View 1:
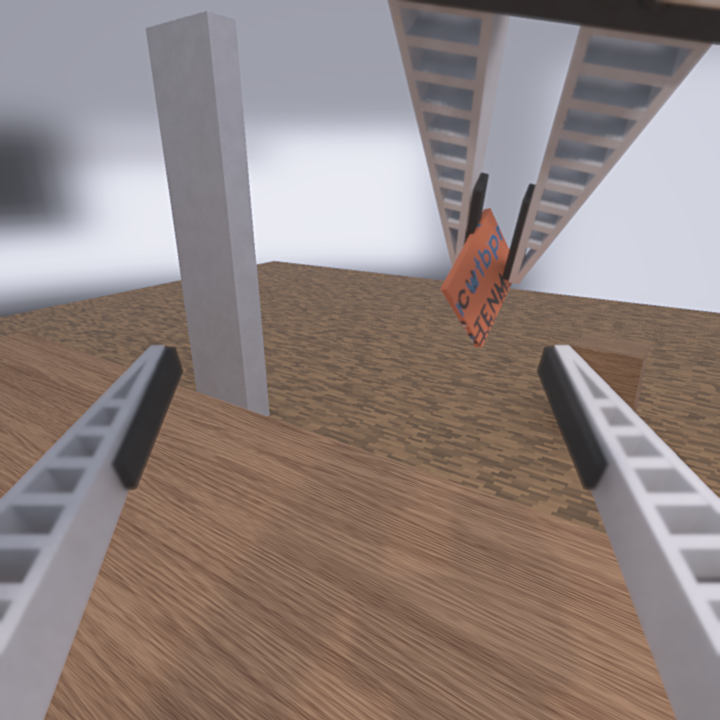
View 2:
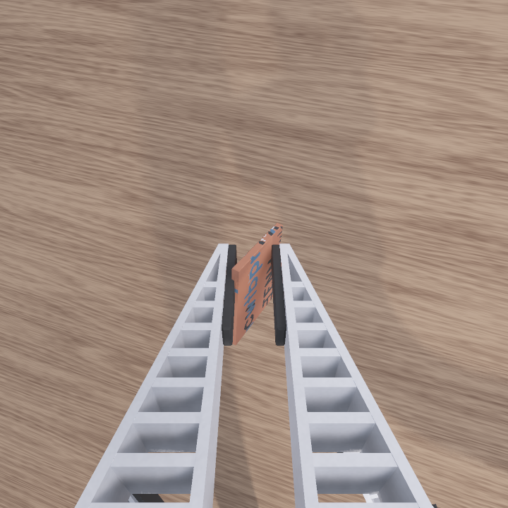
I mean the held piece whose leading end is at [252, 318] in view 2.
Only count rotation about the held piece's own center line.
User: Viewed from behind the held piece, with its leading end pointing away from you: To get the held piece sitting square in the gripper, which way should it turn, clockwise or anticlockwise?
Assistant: anticlockwise

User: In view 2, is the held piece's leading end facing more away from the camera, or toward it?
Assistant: away

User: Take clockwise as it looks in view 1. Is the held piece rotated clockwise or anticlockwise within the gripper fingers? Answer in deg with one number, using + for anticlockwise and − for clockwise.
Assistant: +31

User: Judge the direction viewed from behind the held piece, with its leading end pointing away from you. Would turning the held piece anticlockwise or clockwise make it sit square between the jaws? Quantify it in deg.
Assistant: anticlockwise, 31°

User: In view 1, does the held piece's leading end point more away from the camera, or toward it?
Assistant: toward

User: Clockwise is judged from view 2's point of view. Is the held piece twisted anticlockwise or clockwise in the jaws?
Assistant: clockwise
